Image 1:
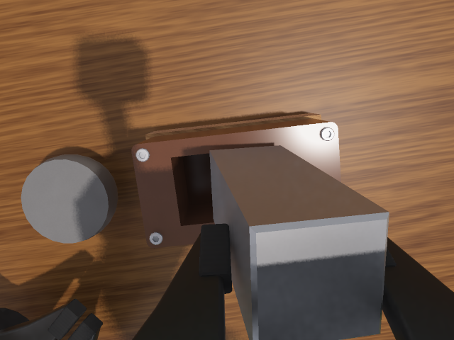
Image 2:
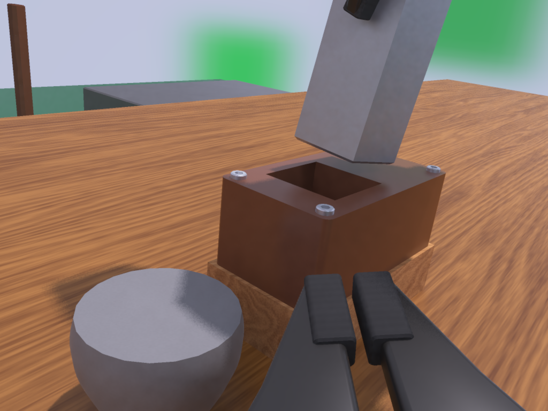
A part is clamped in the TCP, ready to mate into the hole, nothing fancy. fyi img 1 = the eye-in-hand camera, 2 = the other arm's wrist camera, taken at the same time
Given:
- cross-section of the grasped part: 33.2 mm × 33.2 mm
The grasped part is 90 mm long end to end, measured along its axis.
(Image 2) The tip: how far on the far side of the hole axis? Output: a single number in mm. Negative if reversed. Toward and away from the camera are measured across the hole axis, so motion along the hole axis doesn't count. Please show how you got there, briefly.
Image 2: tip at [343, 152], hole at [324, 178]
Image 1: tip at [246, 181], hole at [211, 188]
Let g be the gap along the axis, d the offset away from image 2's camera, and s the offset to the right in image 2
s ≈ 6.5 mm
In image 2 it looks 13.1 mm out along the axis: 0.95 g + 0.3 d - 0.01 s = 13.1
In image 1 it looks -6.9 mm out along the axis: 0.24 g - 0.77 d + 0.59 s = -6.9
Solving: g = 8.6 mm, d = 16.6 mm
Final answer: 16.6
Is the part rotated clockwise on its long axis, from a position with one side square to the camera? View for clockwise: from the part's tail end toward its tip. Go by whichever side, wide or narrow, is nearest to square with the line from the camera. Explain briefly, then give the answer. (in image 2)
Across its tip, its midline runs from [318, 141] to [371, 163]
Square to the camera, that would run from [311, 142] to [377, 162]
So it's rolled about 34° clockwise
Final answer: Yes
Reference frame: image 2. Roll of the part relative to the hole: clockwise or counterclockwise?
Clockwise
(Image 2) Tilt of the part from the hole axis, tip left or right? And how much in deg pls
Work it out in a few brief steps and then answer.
Tip at [343, 152]
50 mm back along its center line: [380, 38]
If it were straight, that would be at [363, 34]
The difference has a component of 17.9 px right
At about 2.44 px/mm, that's 17.9 / 2.44 = 7.3 mm
Its tail end leans asin(7.3 / 50) = 8° that way, so its tip points left
Final answer: 8° left
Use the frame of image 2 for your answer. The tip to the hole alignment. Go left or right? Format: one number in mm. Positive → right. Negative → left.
-6.5
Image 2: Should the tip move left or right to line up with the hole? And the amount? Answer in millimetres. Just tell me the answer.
6.5 mm left
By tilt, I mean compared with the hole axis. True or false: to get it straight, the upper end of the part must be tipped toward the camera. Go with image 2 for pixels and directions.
True
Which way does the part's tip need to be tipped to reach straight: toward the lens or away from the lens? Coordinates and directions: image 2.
Away from the lens, by 5°.
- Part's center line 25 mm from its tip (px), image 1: [258, 198]
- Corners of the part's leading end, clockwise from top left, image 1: [211, 152], [277, 147], [277, 209], [215, 215]
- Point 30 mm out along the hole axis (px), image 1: [207, 205]
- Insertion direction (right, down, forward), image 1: [0.00, -0.18, 0.98]
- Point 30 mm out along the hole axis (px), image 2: [335, 108]
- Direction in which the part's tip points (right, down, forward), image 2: [-0.26, 0.92, 0.30]
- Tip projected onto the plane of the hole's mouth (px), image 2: [341, 170]
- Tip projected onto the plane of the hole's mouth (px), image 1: [245, 178]
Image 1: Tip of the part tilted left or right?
Left
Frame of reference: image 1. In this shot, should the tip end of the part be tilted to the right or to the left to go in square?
It should be tilted to the right.
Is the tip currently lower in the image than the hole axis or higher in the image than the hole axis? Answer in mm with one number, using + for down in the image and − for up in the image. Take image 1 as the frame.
-5.4
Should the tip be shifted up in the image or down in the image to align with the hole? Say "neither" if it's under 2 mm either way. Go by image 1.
Down
